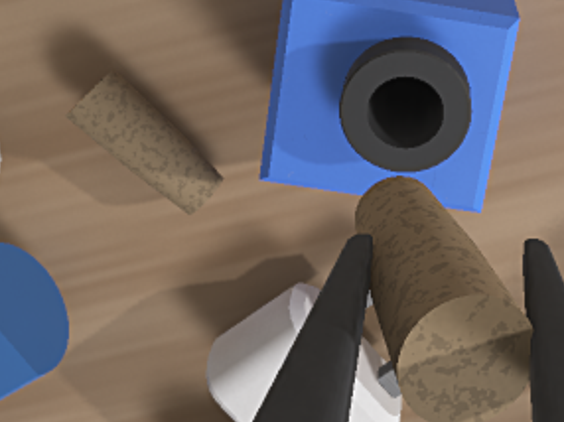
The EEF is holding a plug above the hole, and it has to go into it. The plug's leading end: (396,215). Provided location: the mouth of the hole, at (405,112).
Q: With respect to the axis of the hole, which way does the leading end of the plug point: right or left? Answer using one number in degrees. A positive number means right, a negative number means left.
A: -13.6
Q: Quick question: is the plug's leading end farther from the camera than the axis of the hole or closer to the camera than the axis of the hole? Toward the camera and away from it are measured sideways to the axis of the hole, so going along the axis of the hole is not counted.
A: Closer
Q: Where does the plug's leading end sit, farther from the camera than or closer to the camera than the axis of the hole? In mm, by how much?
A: Closer, 3.8 mm
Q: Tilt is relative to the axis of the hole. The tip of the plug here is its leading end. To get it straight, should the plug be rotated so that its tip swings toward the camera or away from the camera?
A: Toward the camera
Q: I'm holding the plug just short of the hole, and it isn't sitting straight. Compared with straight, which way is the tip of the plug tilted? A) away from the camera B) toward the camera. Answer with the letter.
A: A
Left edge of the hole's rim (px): (366,110)
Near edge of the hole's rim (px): (408,76)
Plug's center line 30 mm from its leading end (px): (460,345)
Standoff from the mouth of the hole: 43.3 mm
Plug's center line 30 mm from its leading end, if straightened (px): (383,368)
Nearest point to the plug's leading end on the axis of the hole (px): (395,242)
